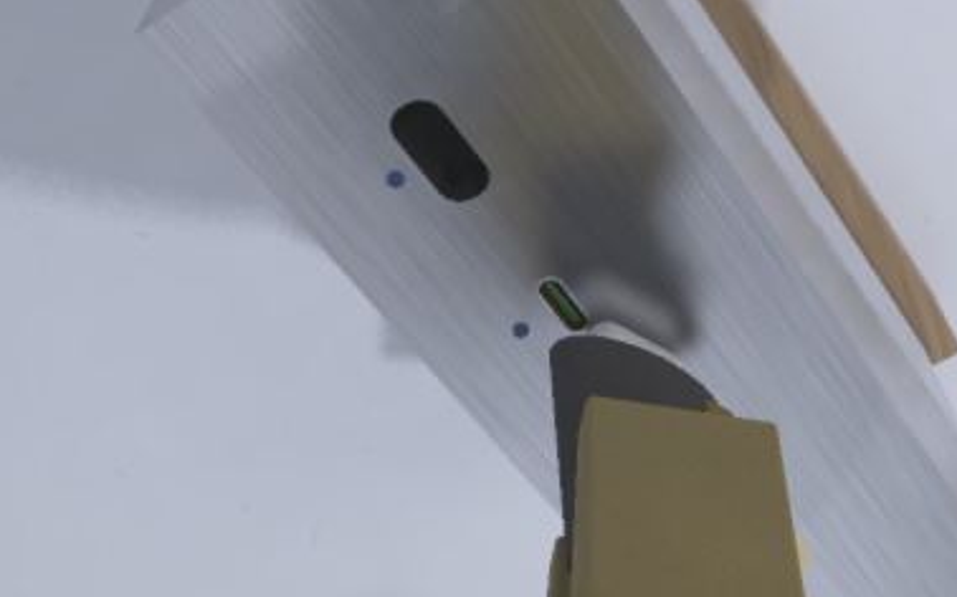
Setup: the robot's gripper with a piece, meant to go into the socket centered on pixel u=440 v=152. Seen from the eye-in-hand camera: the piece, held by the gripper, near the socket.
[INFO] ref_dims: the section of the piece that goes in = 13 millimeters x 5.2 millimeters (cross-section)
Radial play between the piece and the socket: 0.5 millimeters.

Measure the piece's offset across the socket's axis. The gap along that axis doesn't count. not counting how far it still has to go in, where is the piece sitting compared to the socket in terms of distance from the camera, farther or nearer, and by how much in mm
farther, 29.0 mm
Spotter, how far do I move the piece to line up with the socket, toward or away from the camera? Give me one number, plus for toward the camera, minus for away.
+29.0 mm
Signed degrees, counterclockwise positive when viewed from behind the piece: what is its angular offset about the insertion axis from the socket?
+22.5
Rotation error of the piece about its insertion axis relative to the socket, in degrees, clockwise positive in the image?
-22.5
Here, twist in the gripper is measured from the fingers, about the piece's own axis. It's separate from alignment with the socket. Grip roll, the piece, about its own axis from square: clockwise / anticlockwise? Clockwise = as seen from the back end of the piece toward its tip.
Clockwise
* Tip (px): (631, 353)
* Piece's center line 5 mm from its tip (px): (637, 382)
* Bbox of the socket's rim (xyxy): [389, 100, 489, 201]
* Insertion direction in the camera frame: [-0.07, -0.40, 0.91]
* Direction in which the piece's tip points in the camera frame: [-0.07, -0.40, 0.91]
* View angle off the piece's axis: 41.2°
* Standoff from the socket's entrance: 0.0014 m
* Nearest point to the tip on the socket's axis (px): (440, 158)
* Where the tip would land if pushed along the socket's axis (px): (630, 345)
